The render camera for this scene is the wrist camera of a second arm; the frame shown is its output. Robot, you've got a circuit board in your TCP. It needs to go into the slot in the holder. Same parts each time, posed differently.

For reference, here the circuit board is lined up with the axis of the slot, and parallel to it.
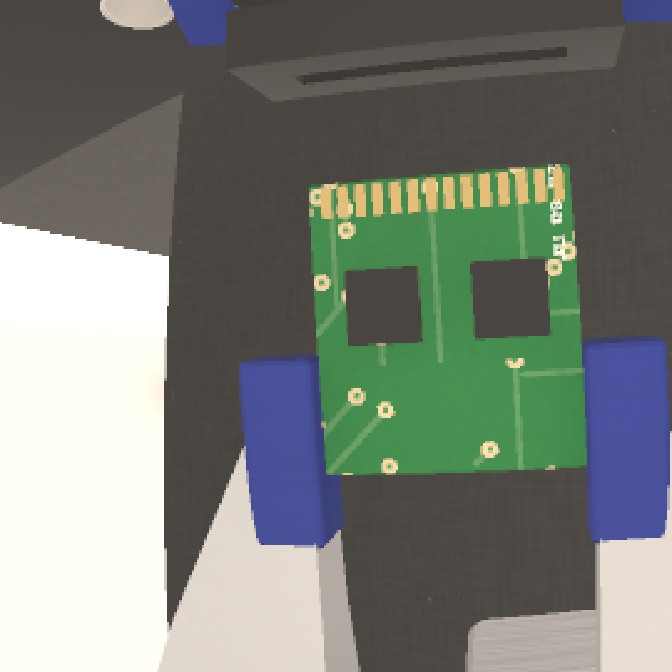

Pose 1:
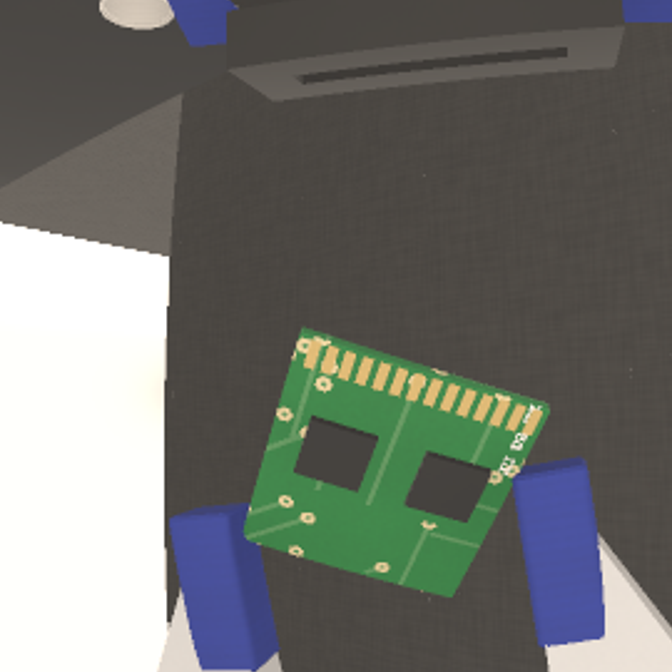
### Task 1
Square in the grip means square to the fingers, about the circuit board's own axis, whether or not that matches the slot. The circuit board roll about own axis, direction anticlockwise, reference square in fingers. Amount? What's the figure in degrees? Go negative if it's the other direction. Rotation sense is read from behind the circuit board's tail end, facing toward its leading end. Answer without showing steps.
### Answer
-1
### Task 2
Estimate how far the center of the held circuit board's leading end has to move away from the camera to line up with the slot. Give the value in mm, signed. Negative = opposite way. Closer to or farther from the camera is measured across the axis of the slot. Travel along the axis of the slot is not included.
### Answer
-0.5
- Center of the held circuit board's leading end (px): (428, 369)
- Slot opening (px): (429, 64)
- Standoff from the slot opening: 34.3 mm

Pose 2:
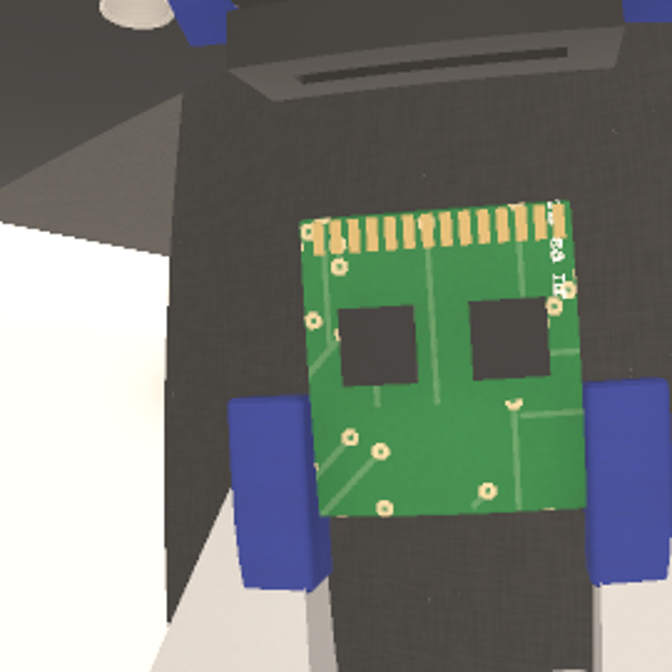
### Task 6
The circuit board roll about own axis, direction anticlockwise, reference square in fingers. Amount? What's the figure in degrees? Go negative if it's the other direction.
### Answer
0
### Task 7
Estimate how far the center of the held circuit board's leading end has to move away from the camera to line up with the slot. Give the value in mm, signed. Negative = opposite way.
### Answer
2.4
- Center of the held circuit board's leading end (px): (433, 210)
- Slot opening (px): (429, 64)
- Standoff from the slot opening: 17.0 mm

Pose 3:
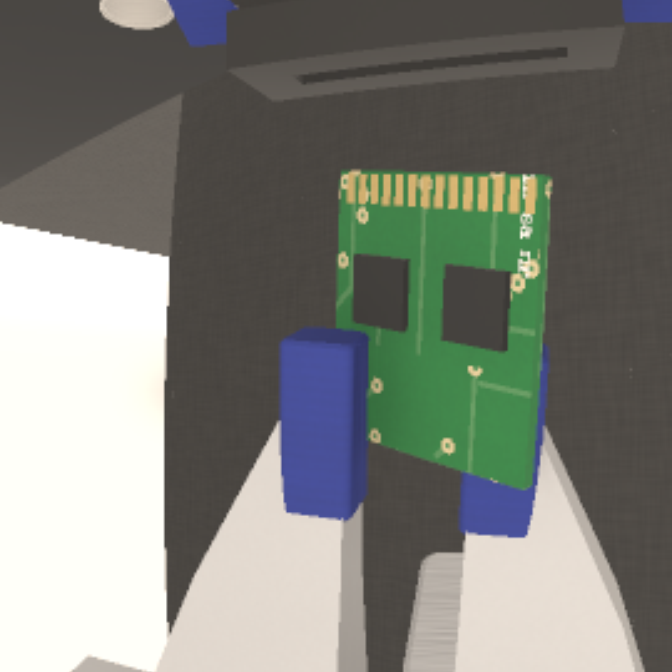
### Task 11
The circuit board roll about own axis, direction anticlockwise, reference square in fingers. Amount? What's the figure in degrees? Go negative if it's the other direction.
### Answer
32
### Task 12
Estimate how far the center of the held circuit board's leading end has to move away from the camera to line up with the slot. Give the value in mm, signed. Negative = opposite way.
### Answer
-0.3
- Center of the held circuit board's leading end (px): (435, 171)
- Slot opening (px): (429, 64)
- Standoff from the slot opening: 12.4 mm

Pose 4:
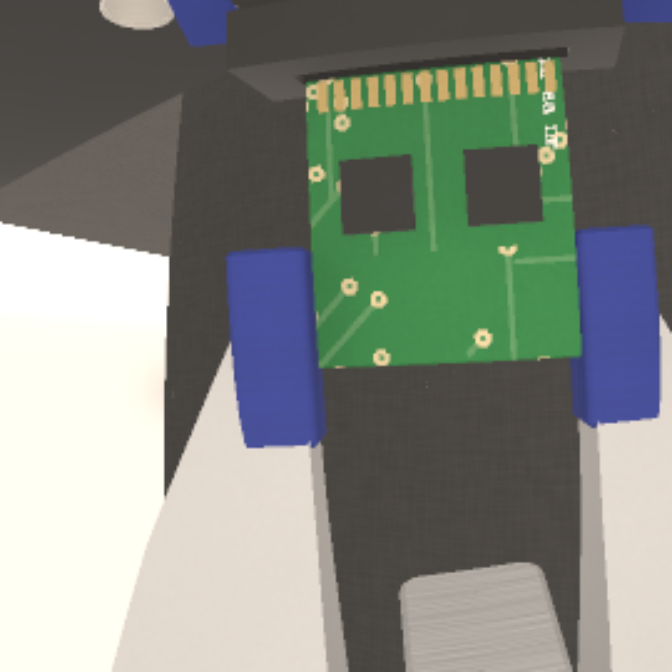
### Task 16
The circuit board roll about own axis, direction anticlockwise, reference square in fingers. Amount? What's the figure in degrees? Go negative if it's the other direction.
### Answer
10
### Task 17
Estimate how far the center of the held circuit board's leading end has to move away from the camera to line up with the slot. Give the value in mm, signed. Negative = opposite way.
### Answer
0.0
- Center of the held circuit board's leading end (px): (431, 69)
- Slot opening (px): (429, 64)
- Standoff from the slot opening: 0.6 mm

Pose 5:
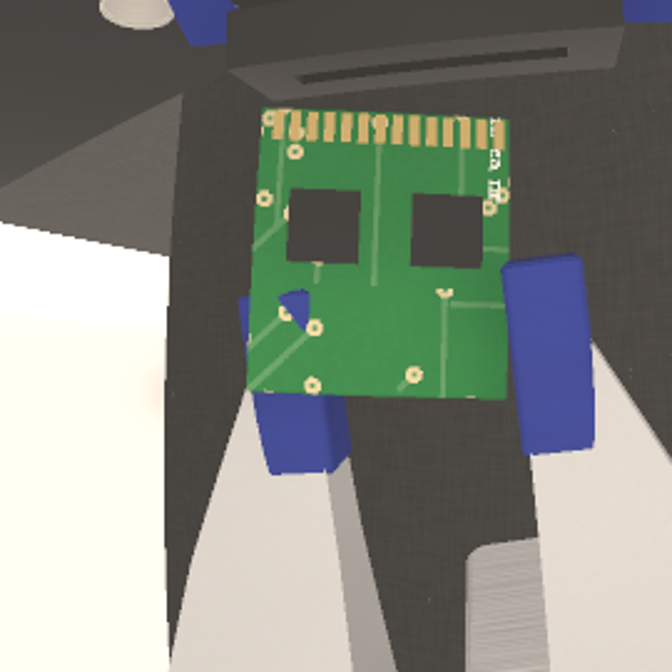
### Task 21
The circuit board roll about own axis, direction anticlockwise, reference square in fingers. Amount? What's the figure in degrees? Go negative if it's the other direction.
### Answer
-15
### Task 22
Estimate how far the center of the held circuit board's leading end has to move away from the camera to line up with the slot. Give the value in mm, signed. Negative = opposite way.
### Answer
-4.9
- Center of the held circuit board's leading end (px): (386, 113)
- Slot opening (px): (429, 64)
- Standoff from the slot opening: 4.3 mm

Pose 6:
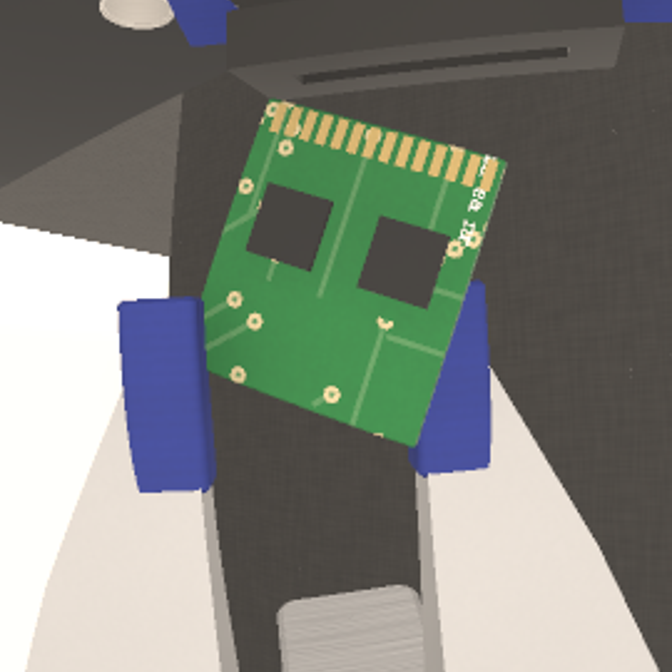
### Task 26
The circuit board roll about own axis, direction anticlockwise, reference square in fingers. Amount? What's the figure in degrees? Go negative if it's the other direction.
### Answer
20
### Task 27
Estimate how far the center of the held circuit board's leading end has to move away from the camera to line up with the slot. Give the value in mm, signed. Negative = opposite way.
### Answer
-2.2
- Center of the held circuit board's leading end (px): (384, 128)
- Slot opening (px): (429, 64)
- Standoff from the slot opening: 6.7 mm

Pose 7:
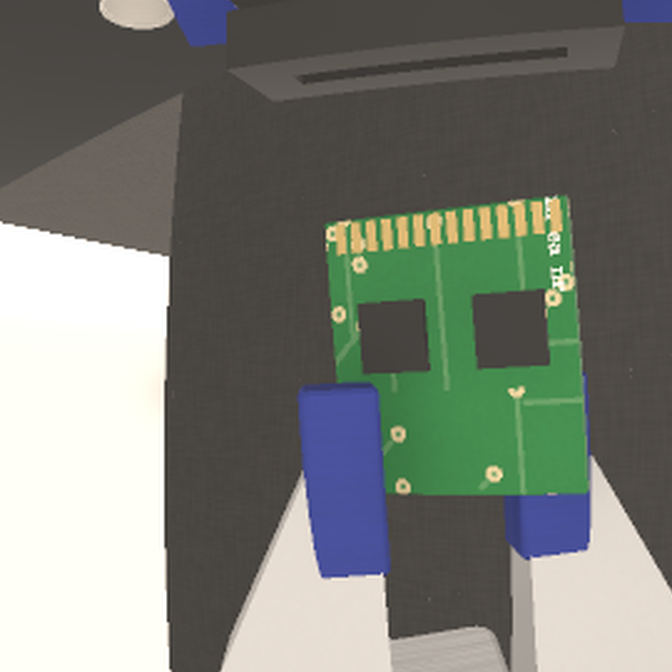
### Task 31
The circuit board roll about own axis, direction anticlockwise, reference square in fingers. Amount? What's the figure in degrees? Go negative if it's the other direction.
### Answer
28
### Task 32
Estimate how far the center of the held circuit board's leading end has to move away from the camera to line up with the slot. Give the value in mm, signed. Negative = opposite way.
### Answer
-3.4
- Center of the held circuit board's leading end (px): (441, 209)
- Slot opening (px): (429, 64)
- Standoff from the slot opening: 16.4 mm
